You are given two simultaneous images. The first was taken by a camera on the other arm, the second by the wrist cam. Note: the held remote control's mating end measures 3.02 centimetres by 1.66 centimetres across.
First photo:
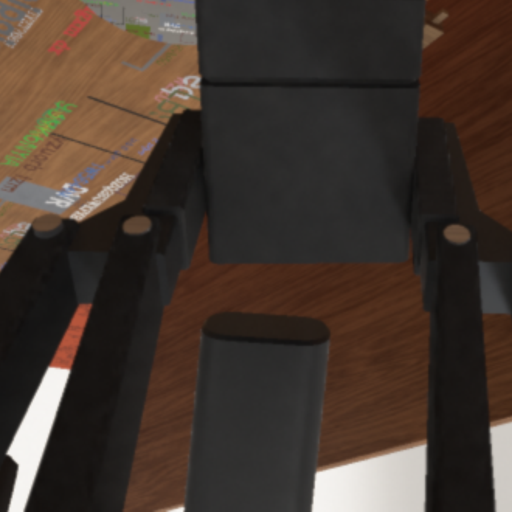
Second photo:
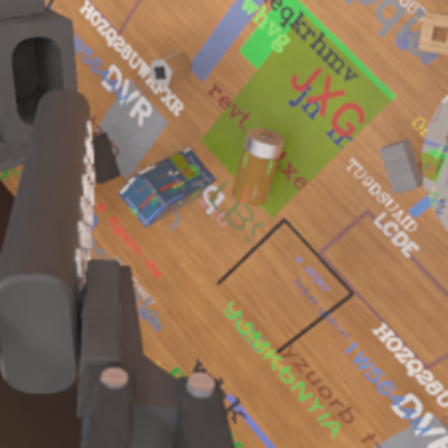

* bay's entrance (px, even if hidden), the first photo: (311, 224)
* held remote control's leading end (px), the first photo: (267, 325)
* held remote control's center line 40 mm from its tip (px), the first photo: (250, 489)
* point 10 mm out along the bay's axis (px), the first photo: (311, 261)
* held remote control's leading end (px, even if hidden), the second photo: (66, 133)
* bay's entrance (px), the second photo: (38, 82)
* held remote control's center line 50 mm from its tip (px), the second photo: (55, 207)
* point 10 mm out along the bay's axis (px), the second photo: (46, 88)
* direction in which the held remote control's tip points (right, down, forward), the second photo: [0.00, -0.49, 0.87]
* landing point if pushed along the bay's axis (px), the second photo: (42, 110)
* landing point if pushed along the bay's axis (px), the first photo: (265, 223)

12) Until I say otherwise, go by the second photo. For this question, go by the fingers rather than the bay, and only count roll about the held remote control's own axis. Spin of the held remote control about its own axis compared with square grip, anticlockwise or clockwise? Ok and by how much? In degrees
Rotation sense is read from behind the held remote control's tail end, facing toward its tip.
anticlockwise, 7°

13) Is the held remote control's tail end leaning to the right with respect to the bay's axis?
no

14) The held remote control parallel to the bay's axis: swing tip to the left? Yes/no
yes

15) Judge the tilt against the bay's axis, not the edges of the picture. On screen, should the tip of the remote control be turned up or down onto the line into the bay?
down

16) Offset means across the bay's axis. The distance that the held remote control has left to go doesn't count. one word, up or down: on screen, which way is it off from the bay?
down

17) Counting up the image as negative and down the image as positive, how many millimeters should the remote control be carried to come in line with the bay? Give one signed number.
-10 mm
